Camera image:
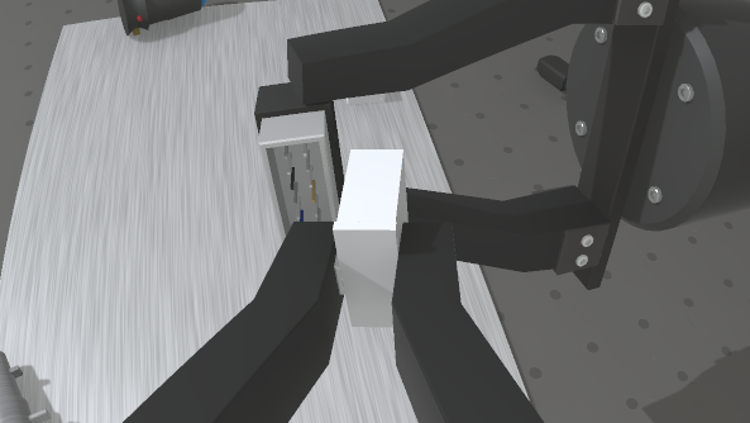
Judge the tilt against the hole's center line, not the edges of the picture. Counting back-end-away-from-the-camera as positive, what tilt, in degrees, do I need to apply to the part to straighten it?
-6.9 degrees
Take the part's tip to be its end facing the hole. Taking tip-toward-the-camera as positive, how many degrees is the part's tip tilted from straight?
6.9 degrees
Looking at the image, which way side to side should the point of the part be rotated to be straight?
Left
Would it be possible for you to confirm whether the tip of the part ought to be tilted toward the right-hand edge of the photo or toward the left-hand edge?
It ought to be tilted toward the left-hand edge.
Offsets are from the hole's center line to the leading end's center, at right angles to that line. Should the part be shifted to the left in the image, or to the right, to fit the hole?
It should be shifted to the left.
